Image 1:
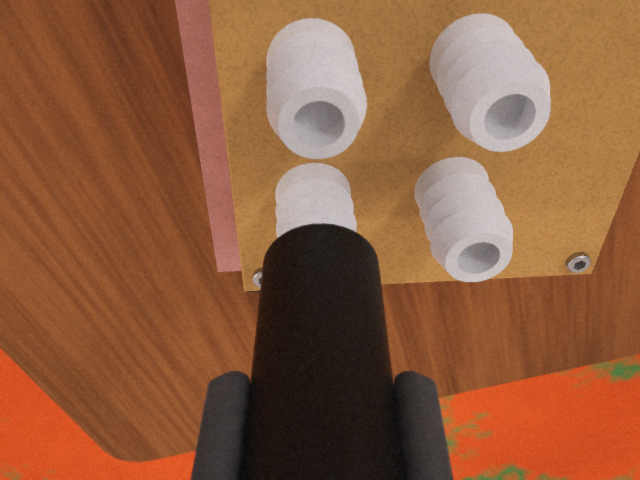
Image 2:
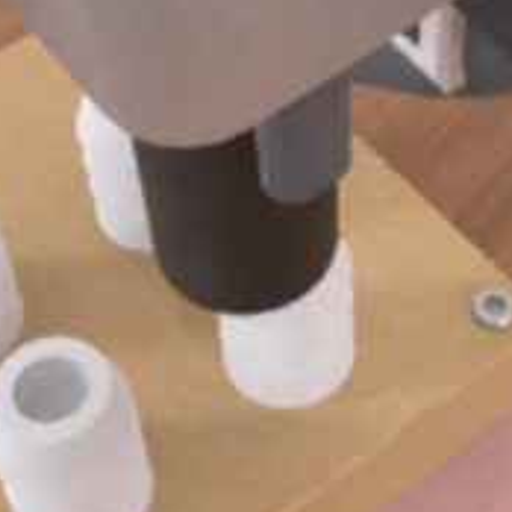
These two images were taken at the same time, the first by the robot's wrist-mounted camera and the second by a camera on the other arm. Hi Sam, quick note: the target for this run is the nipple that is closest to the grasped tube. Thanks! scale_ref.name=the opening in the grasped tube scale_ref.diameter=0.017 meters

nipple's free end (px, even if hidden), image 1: (319, 266)
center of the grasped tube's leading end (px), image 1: (320, 268)
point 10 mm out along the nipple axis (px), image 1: (323, 304)
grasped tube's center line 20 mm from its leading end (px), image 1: (321, 354)
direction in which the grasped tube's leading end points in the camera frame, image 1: [-0.01, -0.62, 0.79]
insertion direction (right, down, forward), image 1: [-0.07, -0.64, 0.76]
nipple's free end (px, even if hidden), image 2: (279, 242)
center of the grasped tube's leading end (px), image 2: (246, 235)
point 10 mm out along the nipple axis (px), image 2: (275, 188)
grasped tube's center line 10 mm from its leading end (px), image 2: (240, 184)
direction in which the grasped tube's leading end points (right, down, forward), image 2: [0.03, 0.62, 0.78]
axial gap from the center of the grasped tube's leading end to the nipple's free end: 5.3 mm
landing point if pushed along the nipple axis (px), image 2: (249, 263)
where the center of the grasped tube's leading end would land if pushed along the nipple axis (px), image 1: (319, 248)
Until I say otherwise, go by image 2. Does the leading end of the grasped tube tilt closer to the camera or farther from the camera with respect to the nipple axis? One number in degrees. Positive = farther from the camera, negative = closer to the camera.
4.1
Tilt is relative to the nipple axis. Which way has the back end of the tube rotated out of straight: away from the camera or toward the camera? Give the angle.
Toward the camera, 4.1°
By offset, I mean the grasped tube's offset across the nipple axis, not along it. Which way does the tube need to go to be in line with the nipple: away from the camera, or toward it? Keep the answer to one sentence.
It needs to go away from the camera.
